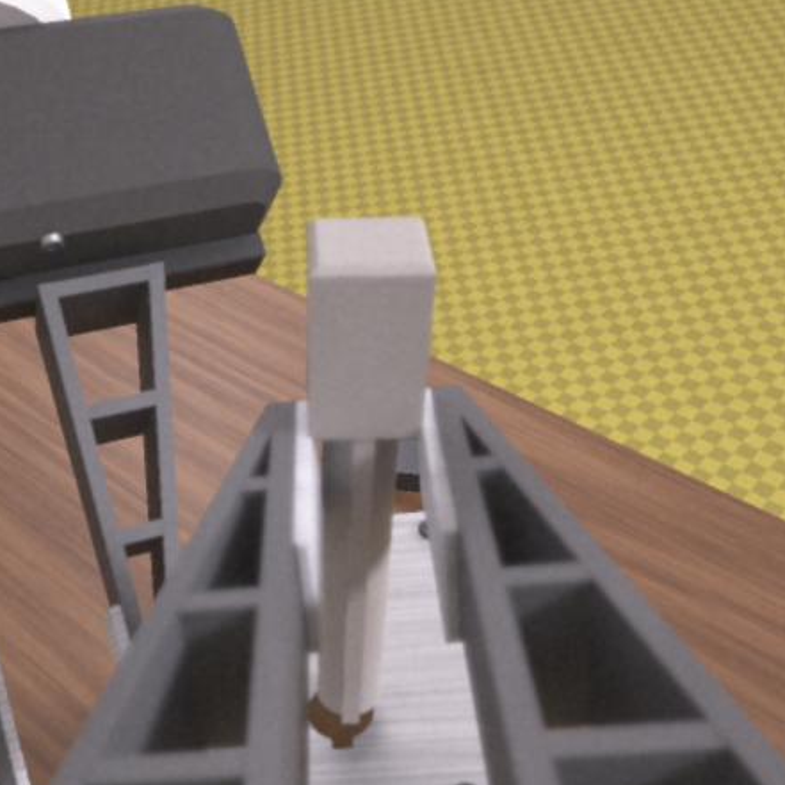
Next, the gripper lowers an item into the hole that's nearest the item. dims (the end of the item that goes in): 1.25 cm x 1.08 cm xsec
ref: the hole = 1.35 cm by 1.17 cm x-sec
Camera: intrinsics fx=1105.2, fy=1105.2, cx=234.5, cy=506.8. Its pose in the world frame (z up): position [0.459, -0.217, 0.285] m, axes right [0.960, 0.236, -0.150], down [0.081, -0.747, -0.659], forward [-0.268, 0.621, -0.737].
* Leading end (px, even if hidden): (348, 692)
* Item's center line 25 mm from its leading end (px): (353, 586)
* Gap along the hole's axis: 6 mm
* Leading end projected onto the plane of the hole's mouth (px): (350, 710)

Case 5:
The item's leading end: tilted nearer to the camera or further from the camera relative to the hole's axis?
Nearer

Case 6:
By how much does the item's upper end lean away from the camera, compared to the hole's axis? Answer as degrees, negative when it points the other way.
9

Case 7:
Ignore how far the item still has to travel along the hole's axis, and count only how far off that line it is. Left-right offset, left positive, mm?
-2 mm

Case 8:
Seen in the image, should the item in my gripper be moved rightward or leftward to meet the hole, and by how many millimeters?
Leftward, 2 mm

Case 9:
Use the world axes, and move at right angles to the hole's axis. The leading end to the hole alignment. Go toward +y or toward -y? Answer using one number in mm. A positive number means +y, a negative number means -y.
0

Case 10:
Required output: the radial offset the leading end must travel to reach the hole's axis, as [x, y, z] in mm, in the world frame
[-1.8, -0.4, 0.0]

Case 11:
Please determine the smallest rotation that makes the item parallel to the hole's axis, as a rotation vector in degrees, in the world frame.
[11, -4, 0]
